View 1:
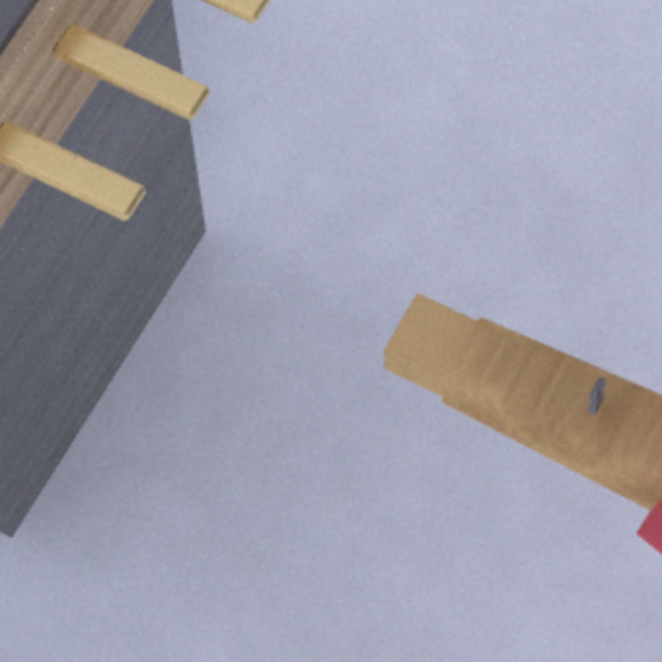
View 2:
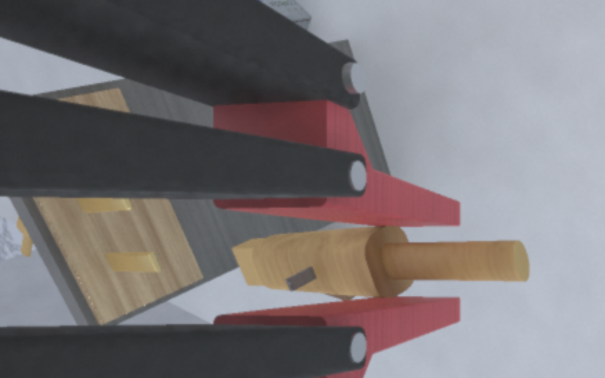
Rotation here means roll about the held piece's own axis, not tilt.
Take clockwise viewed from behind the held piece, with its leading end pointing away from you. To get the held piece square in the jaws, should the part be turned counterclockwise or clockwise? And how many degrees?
24° clockwise
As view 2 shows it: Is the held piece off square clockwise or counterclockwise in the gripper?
Counterclockwise
